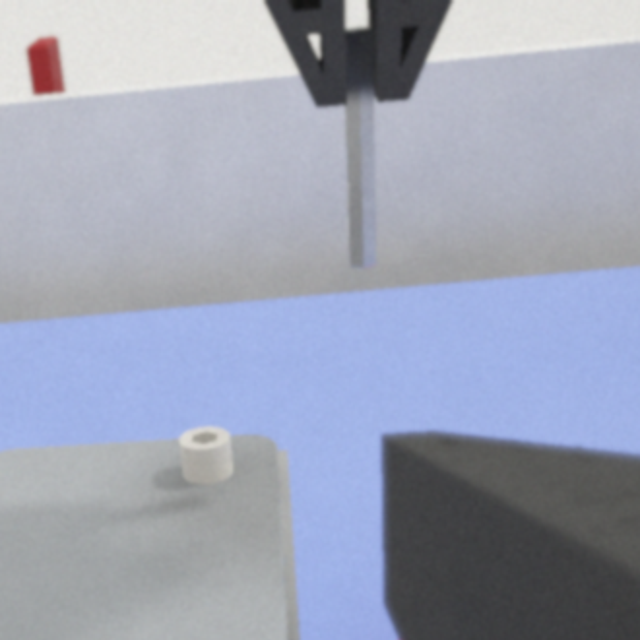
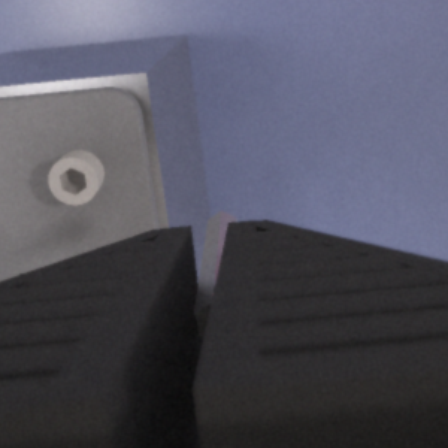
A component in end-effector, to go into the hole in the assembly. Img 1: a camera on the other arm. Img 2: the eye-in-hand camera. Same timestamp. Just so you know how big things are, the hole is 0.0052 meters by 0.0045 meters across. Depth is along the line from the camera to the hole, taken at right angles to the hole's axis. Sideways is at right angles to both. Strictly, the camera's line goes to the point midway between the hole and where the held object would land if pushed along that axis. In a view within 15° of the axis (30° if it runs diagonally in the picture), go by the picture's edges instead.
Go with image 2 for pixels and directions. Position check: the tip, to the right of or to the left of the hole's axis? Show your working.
Tip at (222, 225), hole at (73, 181)
Gap along the axis ≈ 29.2 mm
Pushed straight in, it lands at (226, 177)
Its miss has a component of 137.5 px to the right
Scale that way ≈ 5.63 px/mm
Offset = 137.5 / 5.63 = 24.4 mm
So: right
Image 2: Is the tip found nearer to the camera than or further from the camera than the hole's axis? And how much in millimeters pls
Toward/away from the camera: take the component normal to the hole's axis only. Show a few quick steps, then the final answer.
Image 2: tip at (222, 225), hole at (73, 181)
Image 1: tip at (362, 264), hole at (204, 437)
Let g be the gap along the axis, d the offset away from image 2's camera, and s the offset to the right in image 2
s ≈ 24.4 mm
In image 2 it looks -8.5 mm out along the axis: 0.32 g + 0.91 d - 0.25 s = -8.5
In image 1 it looks 24.5 mm out along the axis: 0.9 g - 0.34 d - 0.26 s = 24.5
Solving: g = 29.4 mm, d = -13.0 mm
So: 13.0 mm nearer
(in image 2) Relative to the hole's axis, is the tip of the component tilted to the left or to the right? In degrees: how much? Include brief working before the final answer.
Tip at (222, 225)
10 mm back along its center line: (221, 247)
If it were straight, that would be at (221, 247)
The difference has a component of 0.1 px to the left
At about 7.43 px/mm, that's 0.1 / 7.43 = 0.0 mm
Its rear end leans asin(0.0 / 10) = 0° that way
So: 0°
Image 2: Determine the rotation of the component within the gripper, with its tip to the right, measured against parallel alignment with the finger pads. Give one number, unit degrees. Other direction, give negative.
0
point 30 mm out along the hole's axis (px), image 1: (188, 268)
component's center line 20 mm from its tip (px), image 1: (359, 132)
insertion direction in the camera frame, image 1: [0.09, 0.89, 0.45]
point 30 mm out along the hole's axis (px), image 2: (30, 232)
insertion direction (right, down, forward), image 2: [-0.07, -0.30, 0.95]
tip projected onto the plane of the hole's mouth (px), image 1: (366, 433)
